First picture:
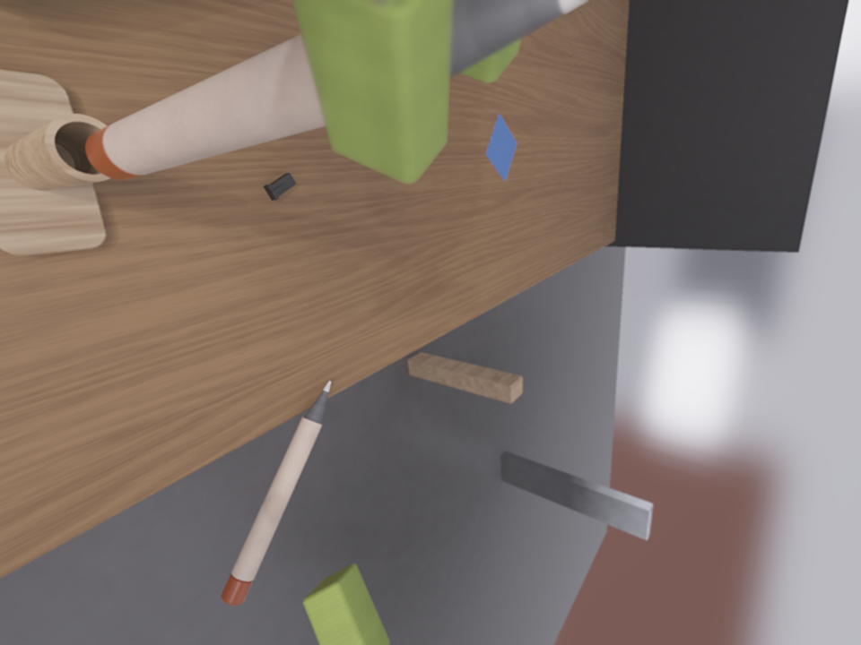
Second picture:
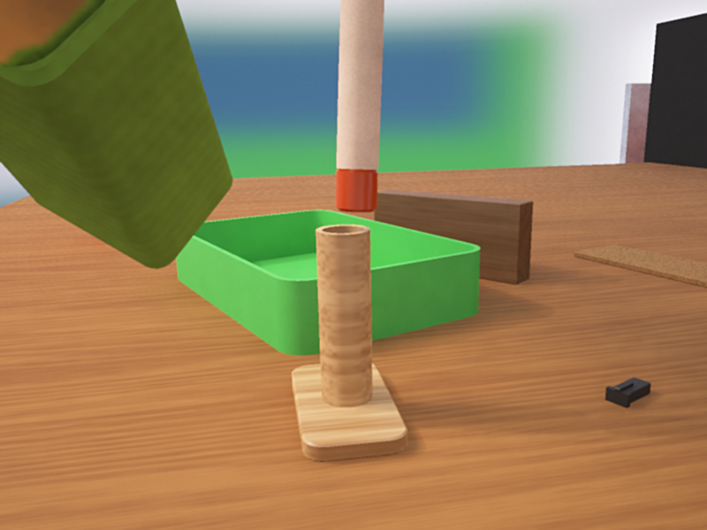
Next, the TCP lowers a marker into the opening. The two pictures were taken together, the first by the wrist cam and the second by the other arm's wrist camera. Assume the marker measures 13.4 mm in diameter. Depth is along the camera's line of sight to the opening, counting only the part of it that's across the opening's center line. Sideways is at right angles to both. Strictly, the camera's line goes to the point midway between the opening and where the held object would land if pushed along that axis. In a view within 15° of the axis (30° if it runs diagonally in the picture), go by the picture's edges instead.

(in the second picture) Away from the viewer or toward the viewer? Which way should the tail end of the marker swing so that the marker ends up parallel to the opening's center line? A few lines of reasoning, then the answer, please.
If it were straight, the marker would be seen about 81° from end-on
It's seen about 84° from end-on
Its tail end leans 84 - 81 = 3° away from the viewer, so its leading end points toward the viewer
Final answer: Toward

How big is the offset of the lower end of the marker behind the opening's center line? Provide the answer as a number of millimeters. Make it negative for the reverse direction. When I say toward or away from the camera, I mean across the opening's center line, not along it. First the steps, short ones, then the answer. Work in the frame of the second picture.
The second picture: leading end at [356, 210], opening at [343, 229]
The first picture: leading end at [113, 155], opening at [86, 148]
Let g be the gap along the axis, d the offset away from the second picture's camera, and s the offset to the right in the second picture
s ≈ 4.4 mm
In the second picture it looks 6.0 mm out along the axis: 0.98 g + 0.18 d = 6.0
In the first picture it looks 3.7 mm across the axis (down is positive): -0.86 d + 0.5 s = 3.7
Solving: g = 6.4 mm, d = -1.7 mm
Final answer: -1.7

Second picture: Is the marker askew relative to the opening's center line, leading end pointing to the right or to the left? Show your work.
Leading end at [356, 210]
50 mm back along its center line: [361, 49]
If it were straight, that would be at [353, 48]
The difference has a component of 8.2 px to the right
At about 3.25 px/mm, that's 8.2 / 3.25 = 2.5 mm
Its tail end leans asin(2.5 / 50) = 3° that way, so its leading end points to the left
Final answer: Left
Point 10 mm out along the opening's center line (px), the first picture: [97, 144]
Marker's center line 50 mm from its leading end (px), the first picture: [203, 122]
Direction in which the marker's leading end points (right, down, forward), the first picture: [-0.82, -0.08, 0.57]
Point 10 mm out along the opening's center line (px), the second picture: [342, 199]
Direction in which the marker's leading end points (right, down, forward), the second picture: [-0.03, 0.98, 0.18]
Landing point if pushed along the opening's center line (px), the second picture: [356, 230]
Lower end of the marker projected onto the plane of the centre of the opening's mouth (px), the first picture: [106, 157]

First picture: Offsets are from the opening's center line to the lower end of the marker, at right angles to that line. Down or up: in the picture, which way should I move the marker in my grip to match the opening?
up
